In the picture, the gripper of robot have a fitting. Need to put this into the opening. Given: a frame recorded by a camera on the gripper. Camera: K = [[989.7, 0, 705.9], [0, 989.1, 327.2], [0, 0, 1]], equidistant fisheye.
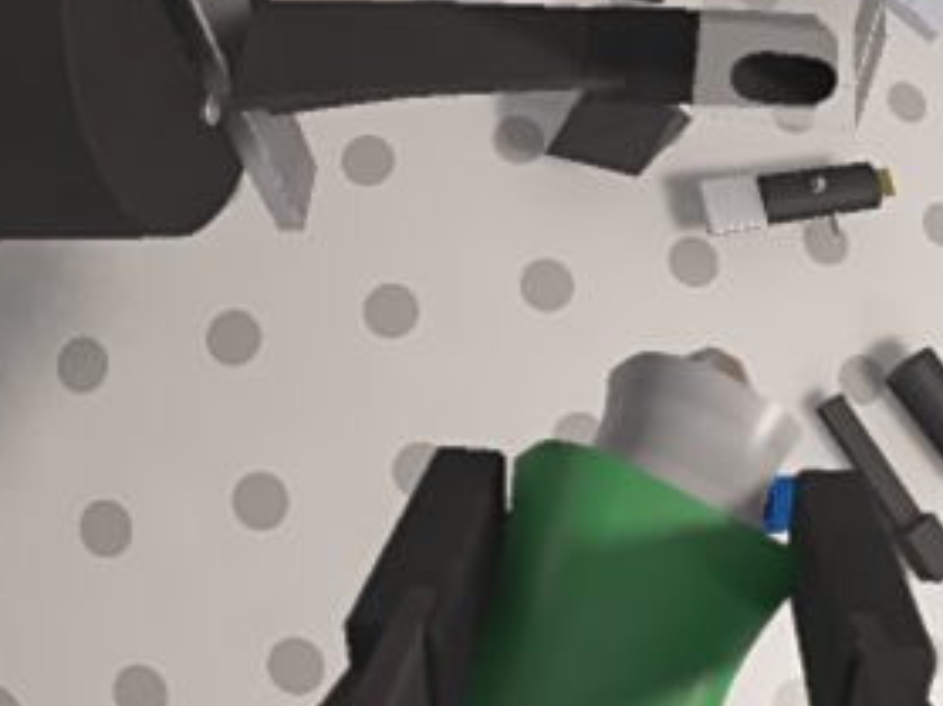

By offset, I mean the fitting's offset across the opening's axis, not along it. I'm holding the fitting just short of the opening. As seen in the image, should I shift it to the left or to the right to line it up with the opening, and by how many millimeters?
To the right, 6 mm

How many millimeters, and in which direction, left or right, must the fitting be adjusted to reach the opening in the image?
6 mm, right

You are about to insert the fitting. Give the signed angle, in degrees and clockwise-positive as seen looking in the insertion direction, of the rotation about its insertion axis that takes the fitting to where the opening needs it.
-22.5°

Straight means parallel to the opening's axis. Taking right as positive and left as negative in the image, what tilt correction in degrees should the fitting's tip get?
-16.5°

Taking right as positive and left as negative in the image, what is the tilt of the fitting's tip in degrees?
16.5°

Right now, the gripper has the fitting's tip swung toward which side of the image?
Right

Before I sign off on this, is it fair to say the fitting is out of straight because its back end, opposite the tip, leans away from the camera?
No

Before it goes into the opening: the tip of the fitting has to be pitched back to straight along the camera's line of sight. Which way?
Toward the lens

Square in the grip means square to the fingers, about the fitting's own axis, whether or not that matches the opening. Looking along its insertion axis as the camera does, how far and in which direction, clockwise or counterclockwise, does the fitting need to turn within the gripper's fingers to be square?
It needs to turn 22.9° counterclockwise in the fingers.

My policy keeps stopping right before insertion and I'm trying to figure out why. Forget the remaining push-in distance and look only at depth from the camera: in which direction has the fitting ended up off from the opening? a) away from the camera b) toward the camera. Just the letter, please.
a

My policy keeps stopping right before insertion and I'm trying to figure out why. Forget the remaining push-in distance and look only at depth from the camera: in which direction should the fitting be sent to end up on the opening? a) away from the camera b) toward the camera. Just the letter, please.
b

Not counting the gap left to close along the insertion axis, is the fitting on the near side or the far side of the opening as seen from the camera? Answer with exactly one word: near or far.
far
